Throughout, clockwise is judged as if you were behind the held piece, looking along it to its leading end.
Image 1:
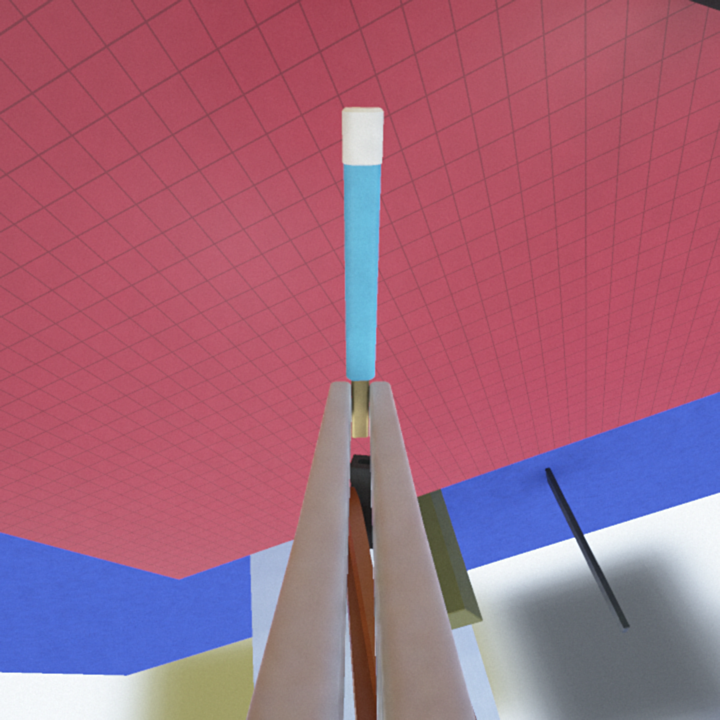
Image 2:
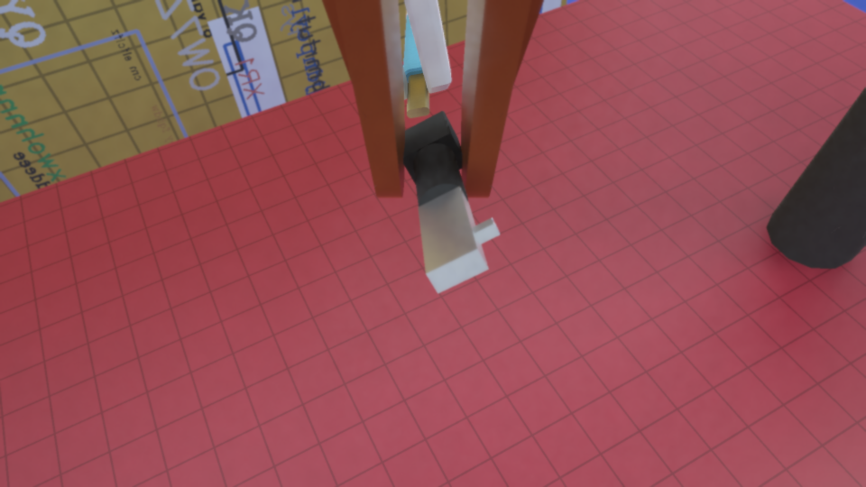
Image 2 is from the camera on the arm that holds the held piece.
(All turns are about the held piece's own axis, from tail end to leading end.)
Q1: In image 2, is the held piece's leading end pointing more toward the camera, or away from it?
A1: away
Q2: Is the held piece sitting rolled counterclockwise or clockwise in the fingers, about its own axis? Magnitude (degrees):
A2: counterclockwise, 27 deg
